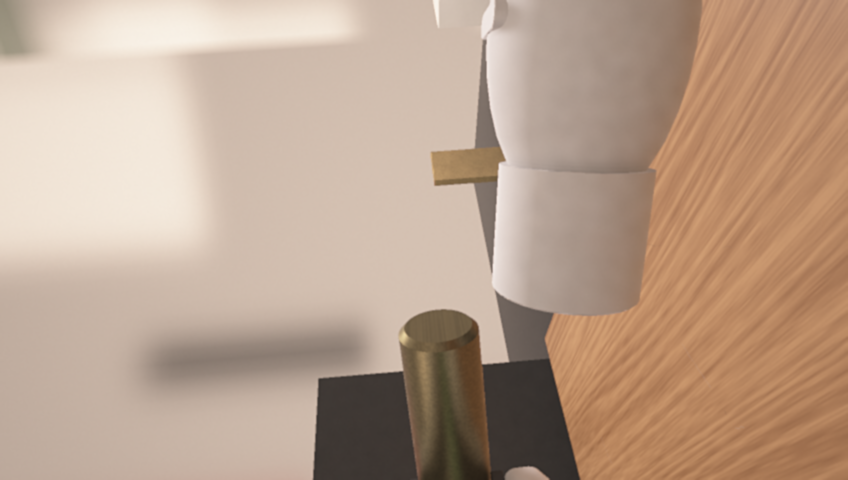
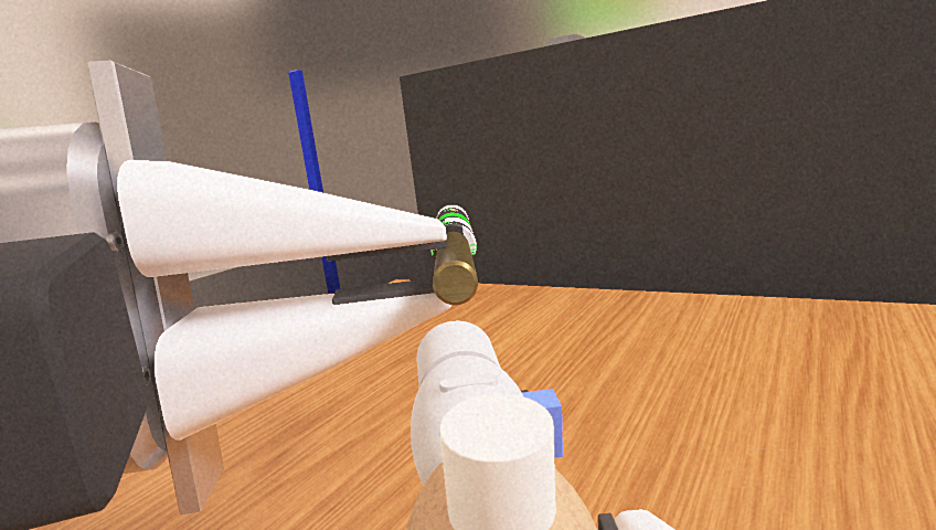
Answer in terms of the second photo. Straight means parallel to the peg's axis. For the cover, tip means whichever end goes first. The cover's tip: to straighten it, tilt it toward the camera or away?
Away, by 7°.
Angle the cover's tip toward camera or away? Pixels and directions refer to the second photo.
away
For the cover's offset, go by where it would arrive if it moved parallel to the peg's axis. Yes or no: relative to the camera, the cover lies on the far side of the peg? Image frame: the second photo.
Yes
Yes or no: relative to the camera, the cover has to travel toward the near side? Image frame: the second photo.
Yes
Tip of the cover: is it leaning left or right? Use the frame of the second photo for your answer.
Left.
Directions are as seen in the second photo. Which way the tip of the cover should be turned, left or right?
It should be turned to the right.
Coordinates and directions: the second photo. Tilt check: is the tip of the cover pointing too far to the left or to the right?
left
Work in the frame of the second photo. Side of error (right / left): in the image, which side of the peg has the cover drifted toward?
Left
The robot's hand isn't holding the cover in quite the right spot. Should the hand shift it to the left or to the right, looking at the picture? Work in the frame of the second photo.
It should shift it to the right.
